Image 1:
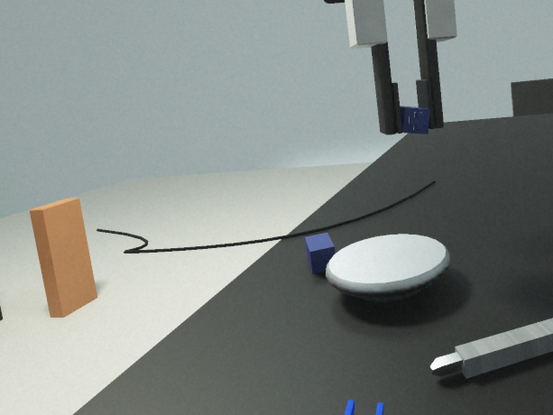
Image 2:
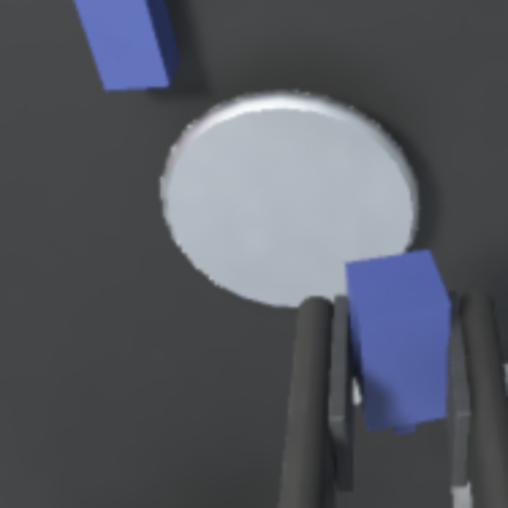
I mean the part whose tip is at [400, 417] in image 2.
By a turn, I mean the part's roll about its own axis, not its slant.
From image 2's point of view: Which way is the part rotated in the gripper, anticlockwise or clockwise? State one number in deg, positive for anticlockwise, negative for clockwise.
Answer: 11
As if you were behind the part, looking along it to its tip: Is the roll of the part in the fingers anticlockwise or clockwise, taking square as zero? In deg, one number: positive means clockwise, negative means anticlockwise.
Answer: -11
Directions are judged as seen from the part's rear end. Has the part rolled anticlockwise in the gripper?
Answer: yes
